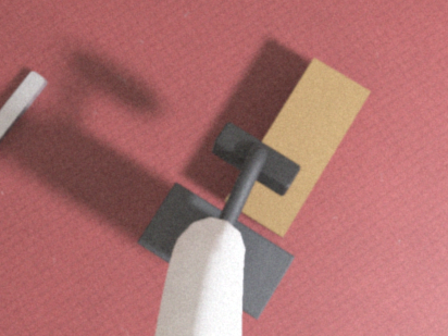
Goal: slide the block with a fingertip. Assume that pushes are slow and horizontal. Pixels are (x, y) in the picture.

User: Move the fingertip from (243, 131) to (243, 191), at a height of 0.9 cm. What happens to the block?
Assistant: It slides, and turns counterclockwise by about 10° (seen from above).
